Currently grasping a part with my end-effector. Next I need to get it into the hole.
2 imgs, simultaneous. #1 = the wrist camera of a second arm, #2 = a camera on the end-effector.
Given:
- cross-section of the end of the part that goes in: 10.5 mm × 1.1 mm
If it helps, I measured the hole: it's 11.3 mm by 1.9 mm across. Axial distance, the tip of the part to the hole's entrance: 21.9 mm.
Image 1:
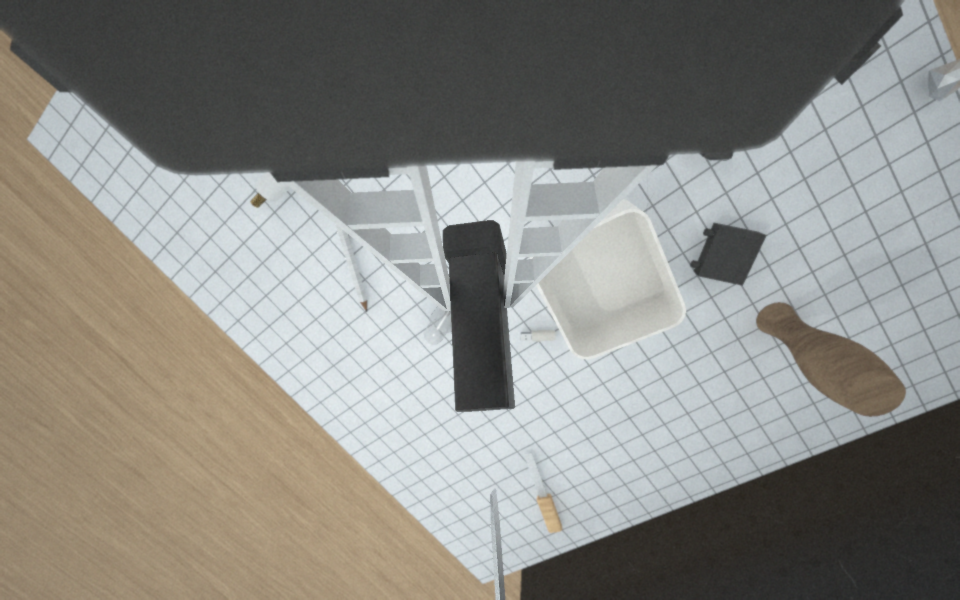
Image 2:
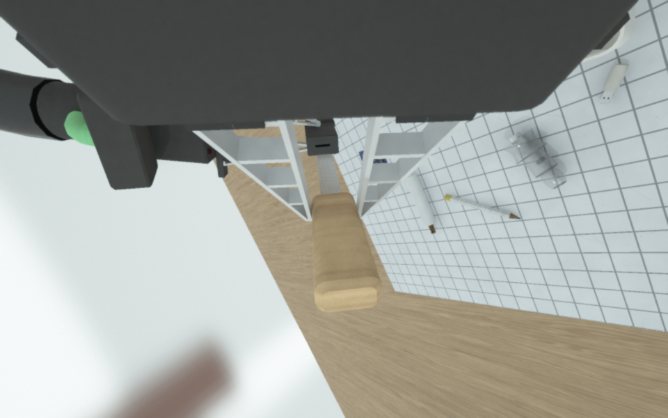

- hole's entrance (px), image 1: (487, 410)
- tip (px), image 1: (493, 491)
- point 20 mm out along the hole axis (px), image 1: (492, 484)
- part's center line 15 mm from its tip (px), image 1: (497, 552)
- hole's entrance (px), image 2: (322, 145)
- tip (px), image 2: (324, 154)
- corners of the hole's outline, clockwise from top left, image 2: (315, 145), (330, 143), (330, 146), (315, 147)
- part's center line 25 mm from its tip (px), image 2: (326, 167)
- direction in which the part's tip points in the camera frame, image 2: [-0.09, -0.48, 0.87]
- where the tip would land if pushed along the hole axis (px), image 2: (322, 145)
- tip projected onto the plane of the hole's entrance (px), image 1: (487, 410)
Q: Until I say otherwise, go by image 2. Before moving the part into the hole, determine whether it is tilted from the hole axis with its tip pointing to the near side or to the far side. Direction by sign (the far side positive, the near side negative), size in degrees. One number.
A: 0
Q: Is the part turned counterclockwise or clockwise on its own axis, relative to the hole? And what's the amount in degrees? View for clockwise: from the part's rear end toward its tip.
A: 0°
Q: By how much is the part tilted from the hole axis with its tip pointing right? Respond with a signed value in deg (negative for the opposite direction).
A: 0
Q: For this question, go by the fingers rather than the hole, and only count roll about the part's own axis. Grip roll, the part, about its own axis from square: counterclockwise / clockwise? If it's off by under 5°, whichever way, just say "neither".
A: neither
